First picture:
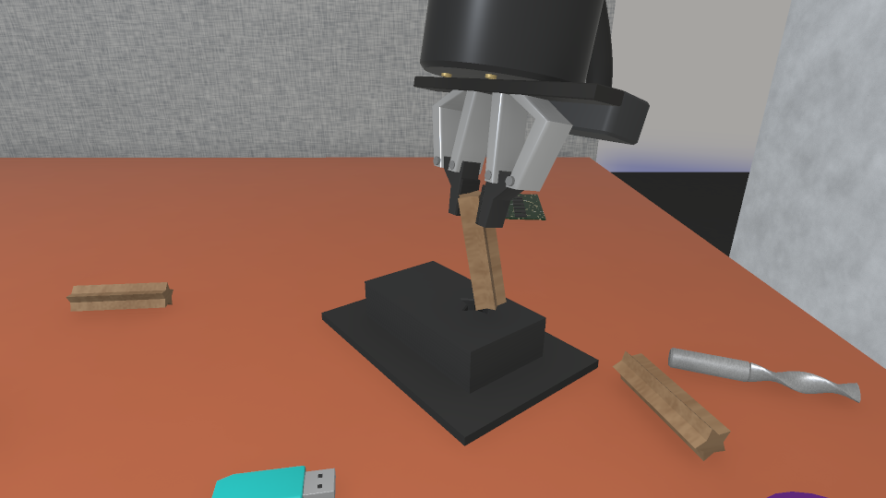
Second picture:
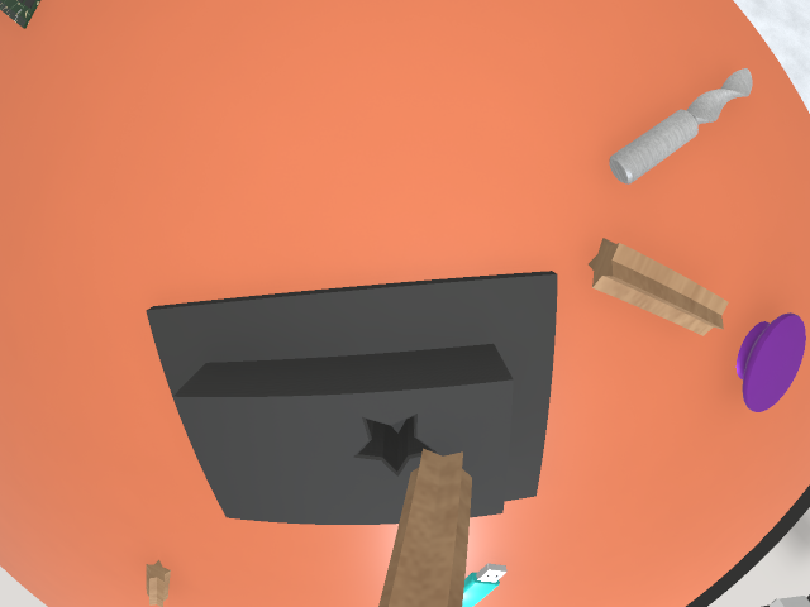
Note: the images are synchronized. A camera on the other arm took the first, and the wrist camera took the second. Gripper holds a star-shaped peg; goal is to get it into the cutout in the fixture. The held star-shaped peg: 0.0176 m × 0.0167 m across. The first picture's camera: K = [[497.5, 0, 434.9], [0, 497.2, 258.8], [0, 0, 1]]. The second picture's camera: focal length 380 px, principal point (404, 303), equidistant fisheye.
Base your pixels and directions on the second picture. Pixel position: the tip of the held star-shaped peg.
(441, 468)
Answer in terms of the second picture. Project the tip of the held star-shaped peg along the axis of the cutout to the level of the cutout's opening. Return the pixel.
(439, 453)
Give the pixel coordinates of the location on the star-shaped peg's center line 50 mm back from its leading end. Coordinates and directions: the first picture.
(475, 215)
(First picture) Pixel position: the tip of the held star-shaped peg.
(489, 304)
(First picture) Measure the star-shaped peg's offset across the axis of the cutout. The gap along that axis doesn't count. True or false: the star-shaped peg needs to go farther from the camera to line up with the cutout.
True
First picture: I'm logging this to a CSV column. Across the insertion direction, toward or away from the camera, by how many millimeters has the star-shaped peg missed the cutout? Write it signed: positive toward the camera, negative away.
12.8
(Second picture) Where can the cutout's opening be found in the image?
(393, 444)
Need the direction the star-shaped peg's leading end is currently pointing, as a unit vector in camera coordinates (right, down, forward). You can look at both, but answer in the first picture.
[0.17, 0.94, 0.28]
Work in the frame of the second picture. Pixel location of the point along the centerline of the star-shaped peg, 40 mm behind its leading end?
(421, 597)
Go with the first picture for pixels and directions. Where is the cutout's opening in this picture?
(479, 304)
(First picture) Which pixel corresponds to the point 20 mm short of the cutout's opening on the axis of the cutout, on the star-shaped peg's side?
(480, 272)
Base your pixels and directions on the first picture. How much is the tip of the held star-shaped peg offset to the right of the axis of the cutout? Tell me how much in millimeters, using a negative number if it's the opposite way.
5.8
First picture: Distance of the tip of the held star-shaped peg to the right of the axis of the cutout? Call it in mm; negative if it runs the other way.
5.8
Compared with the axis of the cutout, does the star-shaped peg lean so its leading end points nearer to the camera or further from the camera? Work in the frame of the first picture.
Nearer
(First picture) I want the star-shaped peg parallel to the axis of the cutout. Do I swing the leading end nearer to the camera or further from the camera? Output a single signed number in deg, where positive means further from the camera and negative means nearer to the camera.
5
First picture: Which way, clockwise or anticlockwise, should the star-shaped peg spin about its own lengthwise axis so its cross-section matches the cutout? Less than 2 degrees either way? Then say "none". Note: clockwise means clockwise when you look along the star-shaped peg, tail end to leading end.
Anticlockwise
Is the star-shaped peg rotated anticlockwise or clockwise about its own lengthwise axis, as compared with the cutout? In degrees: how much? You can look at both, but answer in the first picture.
Clockwise, 4 degrees
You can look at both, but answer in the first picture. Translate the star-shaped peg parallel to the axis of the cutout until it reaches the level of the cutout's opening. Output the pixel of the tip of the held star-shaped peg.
(488, 315)
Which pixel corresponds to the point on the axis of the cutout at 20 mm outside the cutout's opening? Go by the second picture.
(391, 493)
